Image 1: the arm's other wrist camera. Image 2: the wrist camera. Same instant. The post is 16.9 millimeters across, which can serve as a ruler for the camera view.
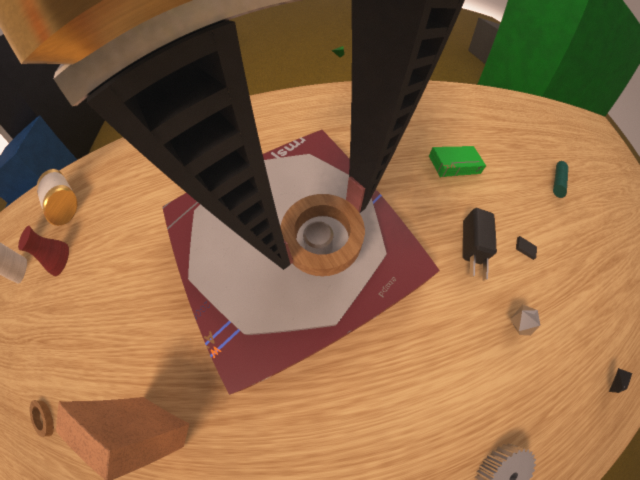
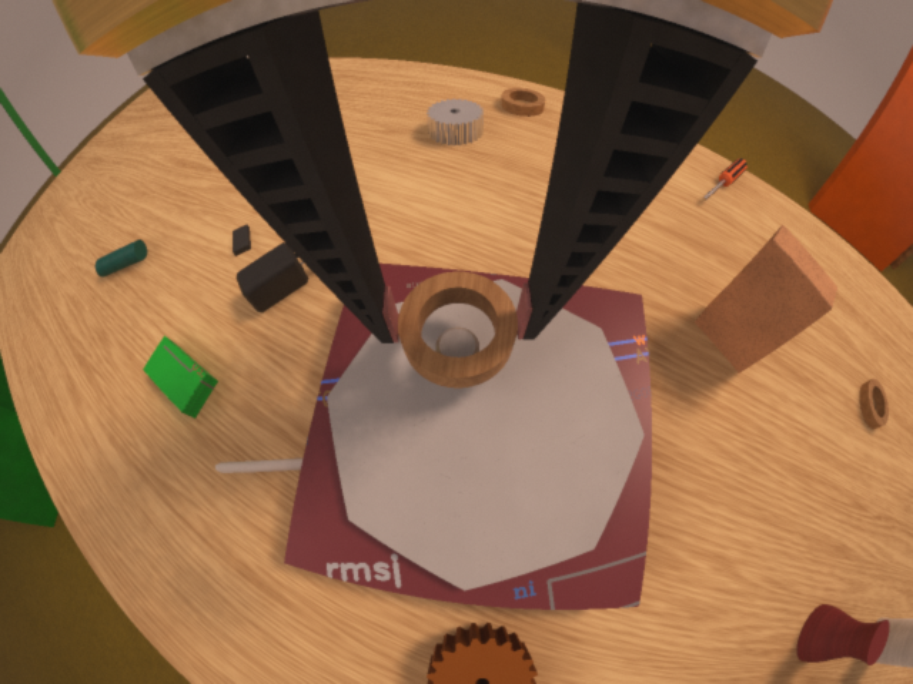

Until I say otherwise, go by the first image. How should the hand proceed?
It's lined up and straight, so slide it straight on.
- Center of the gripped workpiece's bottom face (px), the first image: x=322, y=238
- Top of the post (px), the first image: x=318, y=233
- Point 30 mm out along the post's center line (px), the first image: x=316, y=202
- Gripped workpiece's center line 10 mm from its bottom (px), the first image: x=322, y=230
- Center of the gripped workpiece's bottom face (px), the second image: x=458, y=334
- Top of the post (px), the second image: x=457, y=345
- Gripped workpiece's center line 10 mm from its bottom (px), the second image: x=457, y=322
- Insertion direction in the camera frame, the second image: [0.03, 0.41, 0.91]
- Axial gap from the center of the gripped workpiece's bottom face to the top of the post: 0.0002 m
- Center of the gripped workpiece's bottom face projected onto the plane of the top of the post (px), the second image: x=458, y=335
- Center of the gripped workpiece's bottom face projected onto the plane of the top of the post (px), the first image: x=322, y=238
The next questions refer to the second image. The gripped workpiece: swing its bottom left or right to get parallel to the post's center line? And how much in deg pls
0°
